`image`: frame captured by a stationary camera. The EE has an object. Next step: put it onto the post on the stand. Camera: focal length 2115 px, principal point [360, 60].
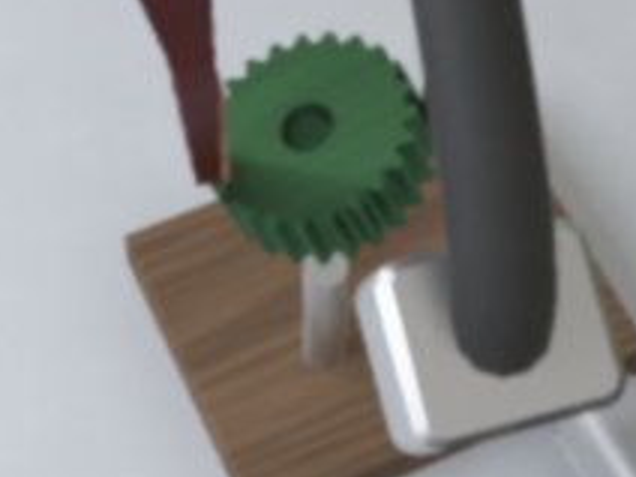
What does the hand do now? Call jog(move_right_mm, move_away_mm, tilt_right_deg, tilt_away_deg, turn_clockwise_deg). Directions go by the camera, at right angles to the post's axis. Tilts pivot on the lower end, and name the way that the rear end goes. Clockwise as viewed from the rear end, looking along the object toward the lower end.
jog(-1.0, -0.1, 18, 2, 0)
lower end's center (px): [331, 166]
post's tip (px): [325, 267]
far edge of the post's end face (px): [325, 247]
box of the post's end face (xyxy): [302, 247, 348, 287]
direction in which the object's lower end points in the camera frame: [0.29, 0.52, 0.80]
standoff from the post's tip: 44.1 mm
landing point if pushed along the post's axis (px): [329, 267]
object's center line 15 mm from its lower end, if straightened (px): [332, 128]
